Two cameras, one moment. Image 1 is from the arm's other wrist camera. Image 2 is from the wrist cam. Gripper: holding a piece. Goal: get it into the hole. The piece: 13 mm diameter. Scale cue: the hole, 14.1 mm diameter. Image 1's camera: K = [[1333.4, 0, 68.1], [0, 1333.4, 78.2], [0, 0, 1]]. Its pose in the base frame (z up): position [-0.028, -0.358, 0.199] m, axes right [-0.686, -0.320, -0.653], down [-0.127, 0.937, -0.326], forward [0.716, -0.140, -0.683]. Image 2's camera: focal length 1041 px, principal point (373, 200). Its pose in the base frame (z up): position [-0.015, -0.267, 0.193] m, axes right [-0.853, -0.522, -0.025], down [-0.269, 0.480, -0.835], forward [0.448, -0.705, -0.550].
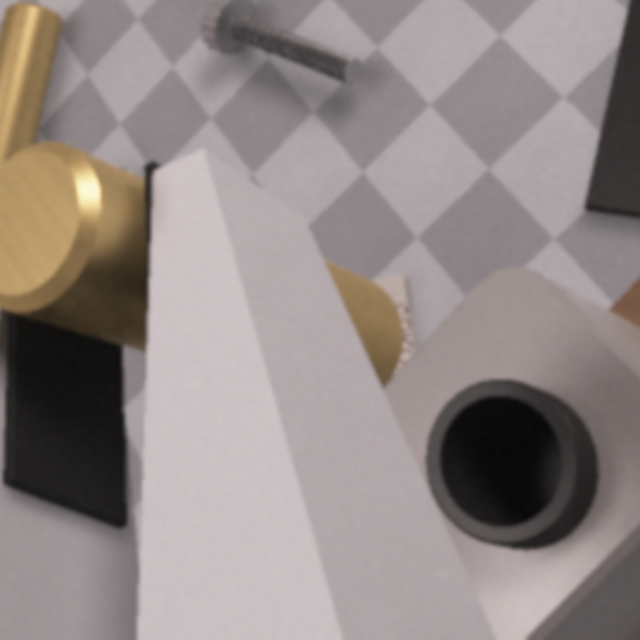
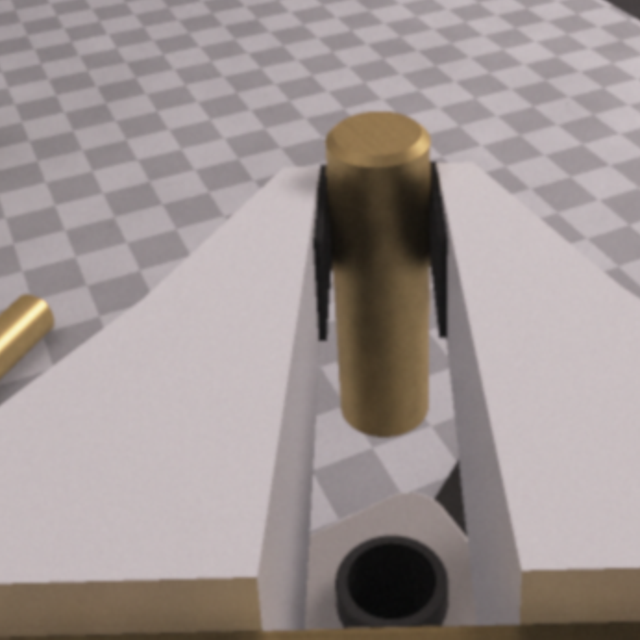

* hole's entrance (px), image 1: (499, 460)
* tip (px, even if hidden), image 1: (347, 342)
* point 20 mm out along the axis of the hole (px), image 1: (411, 433)
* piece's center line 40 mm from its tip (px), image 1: (83, 243)
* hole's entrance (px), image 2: (391, 580)
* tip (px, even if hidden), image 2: (384, 409)
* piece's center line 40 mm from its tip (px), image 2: (378, 179)
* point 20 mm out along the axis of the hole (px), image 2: (389, 492)
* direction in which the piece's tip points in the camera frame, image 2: [0.03, 0.83, 0.55]
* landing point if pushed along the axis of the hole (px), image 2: (388, 539)
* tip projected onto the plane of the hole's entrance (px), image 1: (478, 391)
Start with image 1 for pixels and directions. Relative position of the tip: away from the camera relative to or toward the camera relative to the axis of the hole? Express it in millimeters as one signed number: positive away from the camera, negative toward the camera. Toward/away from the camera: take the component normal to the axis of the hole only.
4
